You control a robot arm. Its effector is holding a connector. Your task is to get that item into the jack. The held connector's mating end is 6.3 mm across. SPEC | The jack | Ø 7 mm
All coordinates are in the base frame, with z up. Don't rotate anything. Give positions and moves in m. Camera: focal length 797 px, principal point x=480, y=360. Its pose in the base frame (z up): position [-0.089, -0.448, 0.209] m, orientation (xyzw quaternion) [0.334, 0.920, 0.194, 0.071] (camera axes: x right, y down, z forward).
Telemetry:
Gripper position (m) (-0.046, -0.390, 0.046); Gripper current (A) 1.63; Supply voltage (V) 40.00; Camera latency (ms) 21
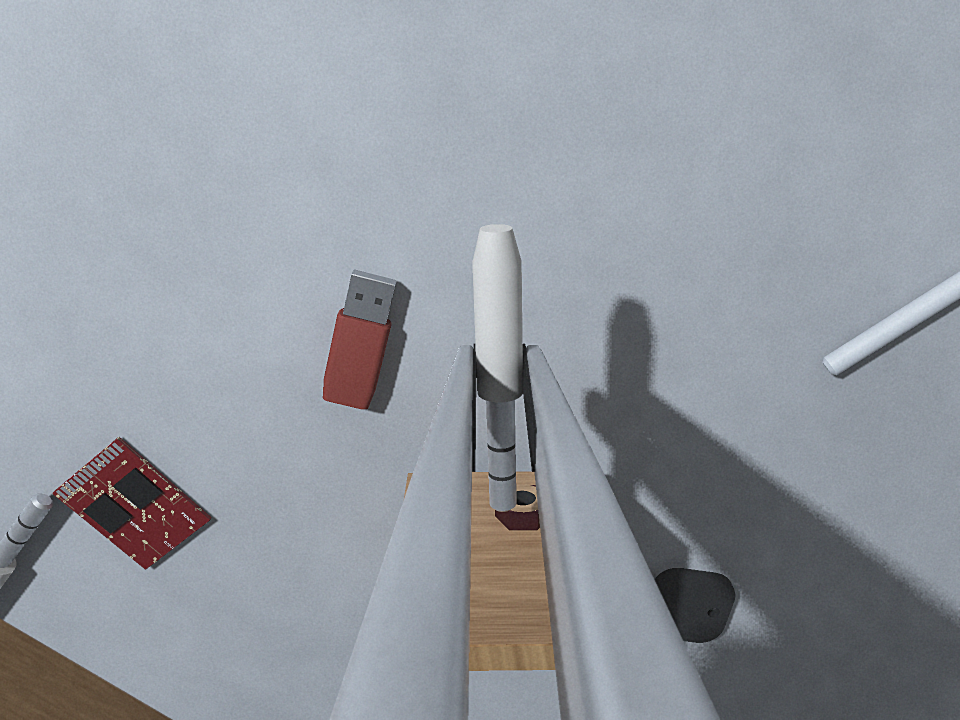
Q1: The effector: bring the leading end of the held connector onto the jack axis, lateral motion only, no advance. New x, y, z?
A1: (-0.050, -0.386, 0.027)
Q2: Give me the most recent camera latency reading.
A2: 21 ms
